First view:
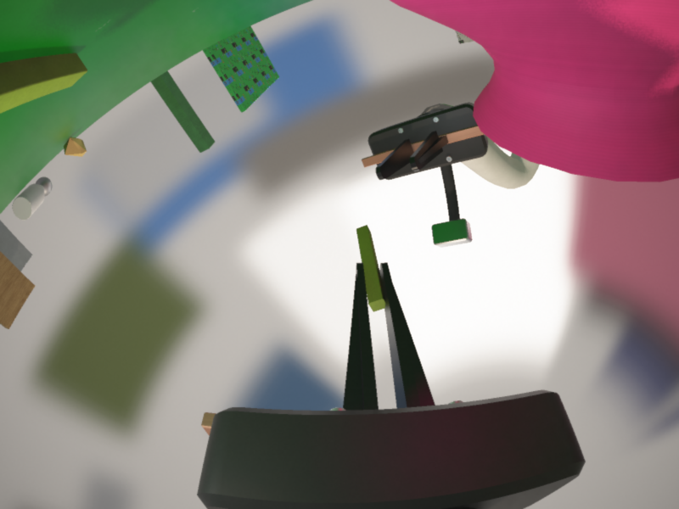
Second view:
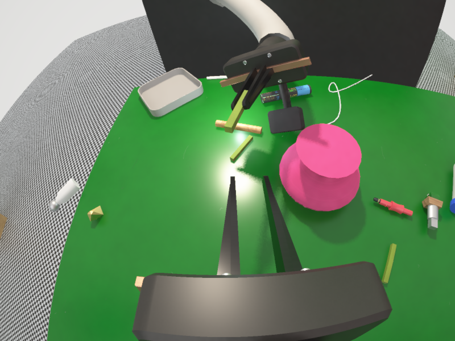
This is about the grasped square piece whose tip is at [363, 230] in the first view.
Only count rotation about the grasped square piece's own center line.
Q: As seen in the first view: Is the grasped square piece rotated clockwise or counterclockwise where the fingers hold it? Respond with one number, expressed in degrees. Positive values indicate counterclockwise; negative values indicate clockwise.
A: 23
